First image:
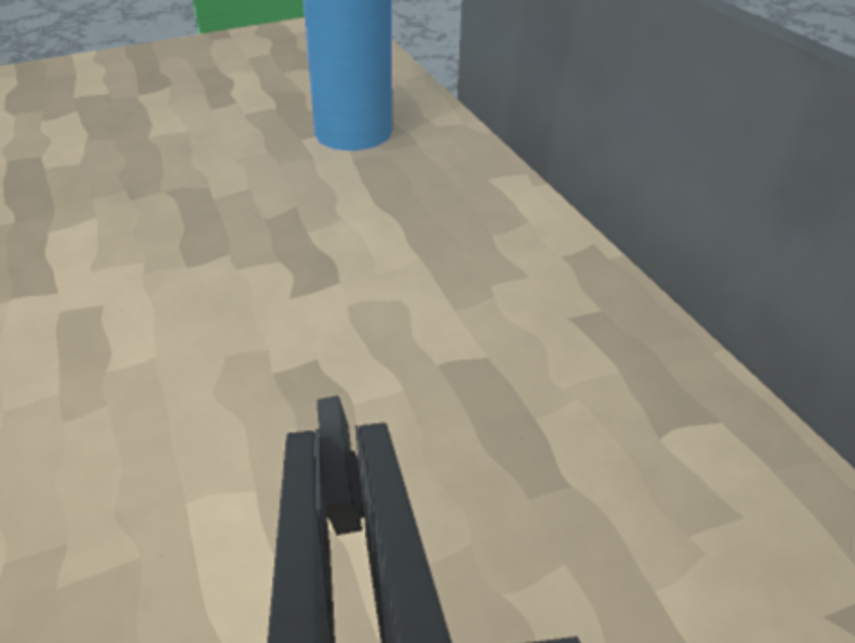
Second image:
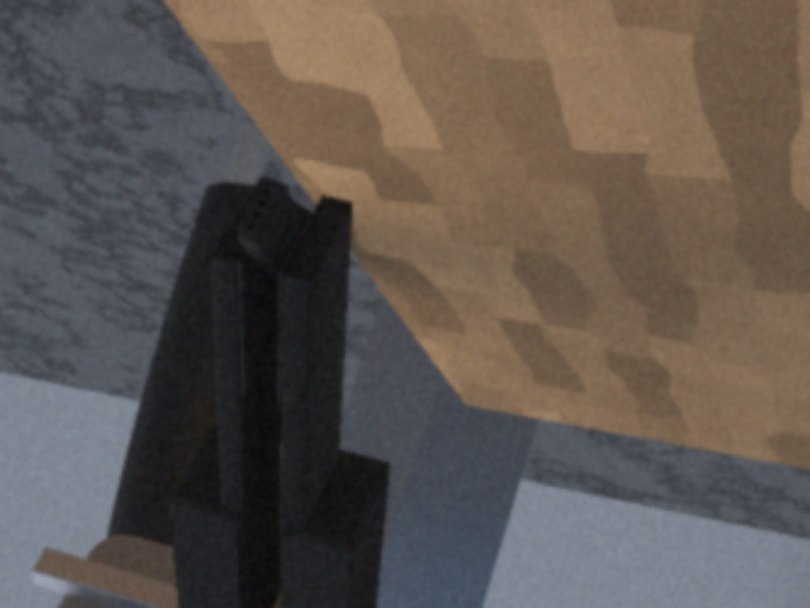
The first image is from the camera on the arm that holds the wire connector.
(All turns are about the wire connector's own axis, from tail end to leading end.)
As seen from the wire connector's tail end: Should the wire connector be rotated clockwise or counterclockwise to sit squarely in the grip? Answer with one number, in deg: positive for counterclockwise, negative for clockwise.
-8

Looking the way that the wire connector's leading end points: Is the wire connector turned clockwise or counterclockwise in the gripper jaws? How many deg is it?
8° counterclockwise

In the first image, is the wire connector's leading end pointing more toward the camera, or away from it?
Away

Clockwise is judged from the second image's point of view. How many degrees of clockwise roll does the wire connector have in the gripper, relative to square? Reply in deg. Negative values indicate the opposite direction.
8

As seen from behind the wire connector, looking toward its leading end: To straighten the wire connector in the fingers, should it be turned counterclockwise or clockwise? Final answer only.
Clockwise
